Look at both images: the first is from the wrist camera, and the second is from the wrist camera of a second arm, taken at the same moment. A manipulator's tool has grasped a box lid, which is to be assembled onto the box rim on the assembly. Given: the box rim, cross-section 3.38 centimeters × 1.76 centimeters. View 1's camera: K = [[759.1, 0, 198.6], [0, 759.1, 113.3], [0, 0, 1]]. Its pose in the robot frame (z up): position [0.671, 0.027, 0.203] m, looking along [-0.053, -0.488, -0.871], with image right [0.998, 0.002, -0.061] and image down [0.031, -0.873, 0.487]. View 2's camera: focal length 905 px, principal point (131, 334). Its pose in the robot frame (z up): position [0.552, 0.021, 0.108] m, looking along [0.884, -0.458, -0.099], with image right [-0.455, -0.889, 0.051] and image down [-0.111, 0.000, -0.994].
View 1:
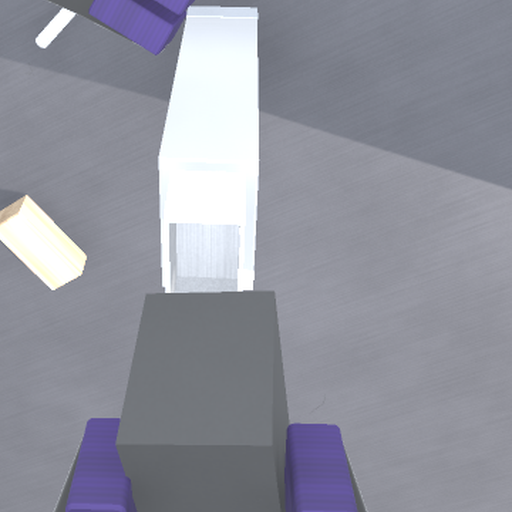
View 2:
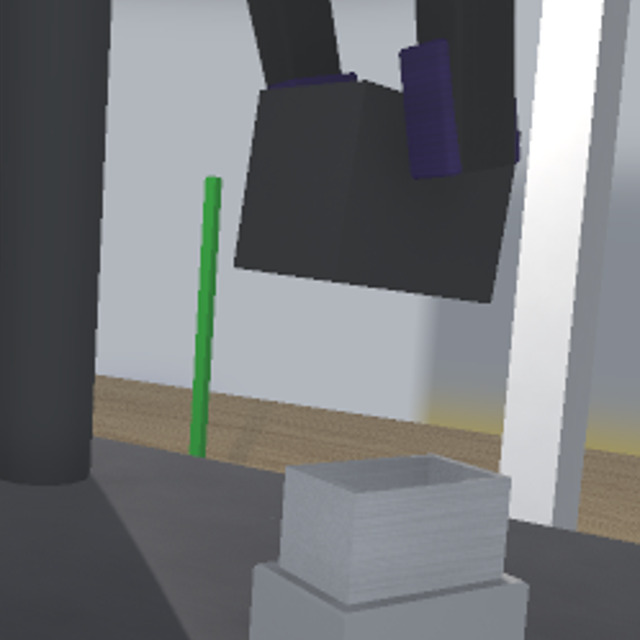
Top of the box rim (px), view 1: (203, 276)
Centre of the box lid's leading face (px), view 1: (222, 363)
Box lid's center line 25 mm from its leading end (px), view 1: (211, 494)
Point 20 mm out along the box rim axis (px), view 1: (198, 343)
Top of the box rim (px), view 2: (398, 471)
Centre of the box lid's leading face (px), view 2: (363, 286)
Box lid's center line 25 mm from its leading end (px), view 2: (388, 135)
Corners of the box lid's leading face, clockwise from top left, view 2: (232, 267), (386, 289), (491, 304), (333, 282)
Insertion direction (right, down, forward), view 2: [-0.05, 0.99, 0.10]
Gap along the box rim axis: 3.07 cm
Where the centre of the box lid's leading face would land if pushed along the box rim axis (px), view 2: (349, 466)
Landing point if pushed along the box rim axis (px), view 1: (227, 256)
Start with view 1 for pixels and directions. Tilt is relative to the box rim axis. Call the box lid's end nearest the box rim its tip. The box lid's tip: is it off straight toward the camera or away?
Toward, by 5°.
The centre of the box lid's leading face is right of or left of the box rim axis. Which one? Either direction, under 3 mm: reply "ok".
Right
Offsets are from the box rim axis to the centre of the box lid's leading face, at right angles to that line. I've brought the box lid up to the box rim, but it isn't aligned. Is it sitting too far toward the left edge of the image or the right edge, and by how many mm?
The right edge, 4.9 mm
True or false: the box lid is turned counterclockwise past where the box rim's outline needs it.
True
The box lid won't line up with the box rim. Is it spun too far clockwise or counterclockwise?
It's spun 7° too far counterclockwise.
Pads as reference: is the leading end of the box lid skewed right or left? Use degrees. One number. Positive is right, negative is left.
4
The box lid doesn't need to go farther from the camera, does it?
Yes, it does.
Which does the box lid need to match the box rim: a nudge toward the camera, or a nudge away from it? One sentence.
It needs a nudge away from the camera.
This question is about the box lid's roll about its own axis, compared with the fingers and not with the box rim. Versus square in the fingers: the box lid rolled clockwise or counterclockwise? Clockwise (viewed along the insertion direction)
Counterclockwise
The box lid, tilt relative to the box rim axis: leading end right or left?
Right
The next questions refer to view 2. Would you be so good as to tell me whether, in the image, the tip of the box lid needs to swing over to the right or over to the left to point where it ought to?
It needs to swing 5° over to the right.
